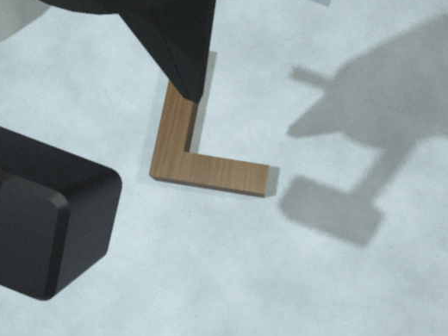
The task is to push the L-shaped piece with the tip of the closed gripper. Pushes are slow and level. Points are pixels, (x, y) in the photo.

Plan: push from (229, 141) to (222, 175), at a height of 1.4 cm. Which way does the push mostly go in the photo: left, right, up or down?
down

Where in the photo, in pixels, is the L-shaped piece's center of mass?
(196, 136)

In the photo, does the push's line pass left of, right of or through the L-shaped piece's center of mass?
Right of it

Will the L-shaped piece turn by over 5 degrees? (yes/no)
yes
